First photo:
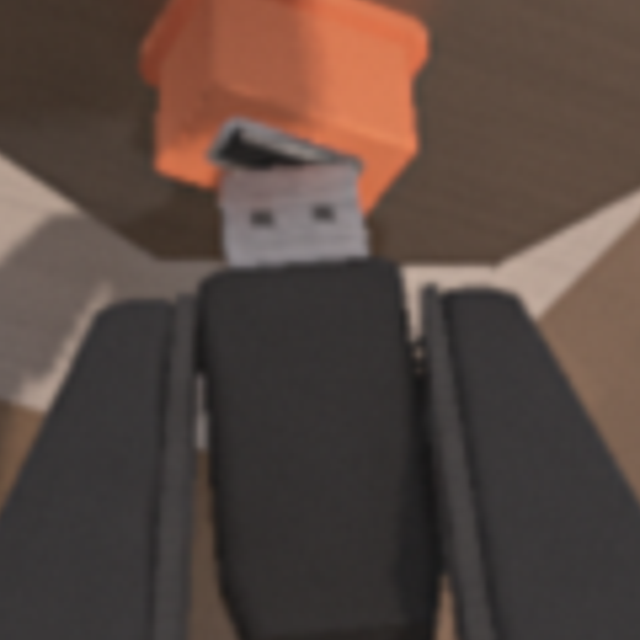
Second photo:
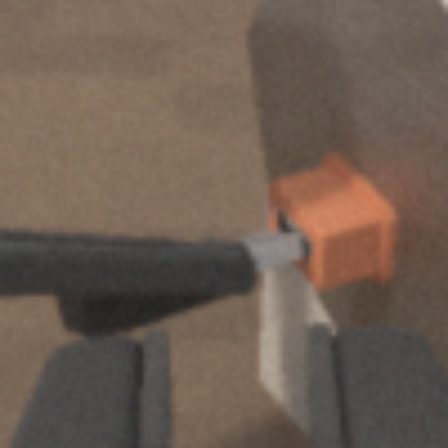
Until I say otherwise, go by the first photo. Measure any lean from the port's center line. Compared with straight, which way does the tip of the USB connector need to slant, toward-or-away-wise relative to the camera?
Away from the camera

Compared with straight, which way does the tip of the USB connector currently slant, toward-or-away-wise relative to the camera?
Toward the camera

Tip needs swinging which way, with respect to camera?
Away from the camera.

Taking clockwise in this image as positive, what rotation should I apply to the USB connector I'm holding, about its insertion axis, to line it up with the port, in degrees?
+28.3°

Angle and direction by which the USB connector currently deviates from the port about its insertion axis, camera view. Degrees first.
28.3° counterclockwise

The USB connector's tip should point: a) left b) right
b

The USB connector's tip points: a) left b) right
a
